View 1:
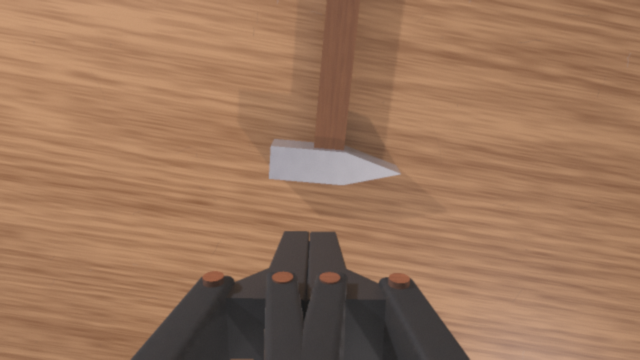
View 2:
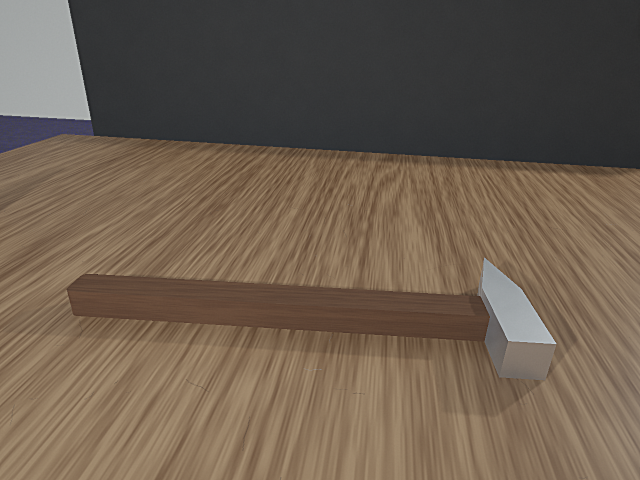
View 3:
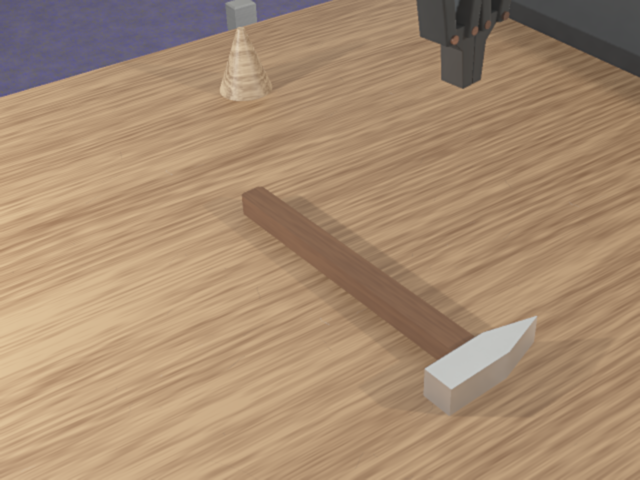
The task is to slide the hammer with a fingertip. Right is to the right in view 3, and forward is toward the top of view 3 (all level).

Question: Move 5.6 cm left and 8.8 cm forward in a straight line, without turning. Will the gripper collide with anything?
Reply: No.
